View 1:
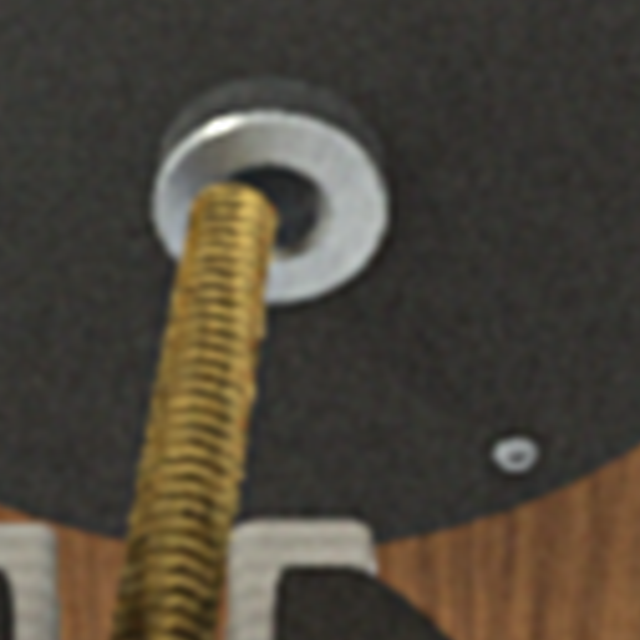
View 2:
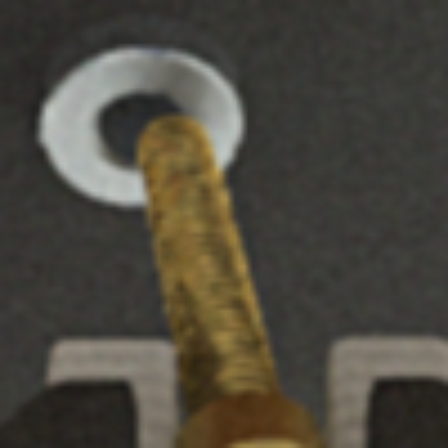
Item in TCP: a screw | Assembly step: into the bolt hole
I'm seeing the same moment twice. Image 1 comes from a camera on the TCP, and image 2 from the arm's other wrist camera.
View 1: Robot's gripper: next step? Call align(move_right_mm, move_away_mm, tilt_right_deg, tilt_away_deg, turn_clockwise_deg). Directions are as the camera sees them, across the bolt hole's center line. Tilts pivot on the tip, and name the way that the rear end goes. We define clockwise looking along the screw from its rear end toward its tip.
align(3.3, 0.9, 5, -10, 0)

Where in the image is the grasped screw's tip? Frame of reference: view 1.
(233, 212)

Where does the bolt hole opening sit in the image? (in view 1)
(270, 213)

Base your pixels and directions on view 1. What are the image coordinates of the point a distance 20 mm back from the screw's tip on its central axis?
(204, 385)

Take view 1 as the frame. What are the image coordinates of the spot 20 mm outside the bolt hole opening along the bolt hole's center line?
(266, 354)

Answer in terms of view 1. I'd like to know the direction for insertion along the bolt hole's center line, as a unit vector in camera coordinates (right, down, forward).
[0.07, -0.50, 0.86]

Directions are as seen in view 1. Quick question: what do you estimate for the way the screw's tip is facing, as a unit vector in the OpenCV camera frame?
[0.15, -0.64, 0.75]

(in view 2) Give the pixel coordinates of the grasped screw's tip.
(174, 146)

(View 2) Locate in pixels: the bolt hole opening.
(142, 131)

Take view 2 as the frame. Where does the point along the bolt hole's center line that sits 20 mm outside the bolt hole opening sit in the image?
(146, 265)

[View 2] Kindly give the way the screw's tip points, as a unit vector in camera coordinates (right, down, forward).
[-0.17, -0.36, 0.92]

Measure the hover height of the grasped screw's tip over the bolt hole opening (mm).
1.5

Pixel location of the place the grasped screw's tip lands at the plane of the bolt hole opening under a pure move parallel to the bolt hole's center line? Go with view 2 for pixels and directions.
(174, 137)

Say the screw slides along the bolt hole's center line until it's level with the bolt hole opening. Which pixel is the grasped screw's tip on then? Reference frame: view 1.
(234, 203)
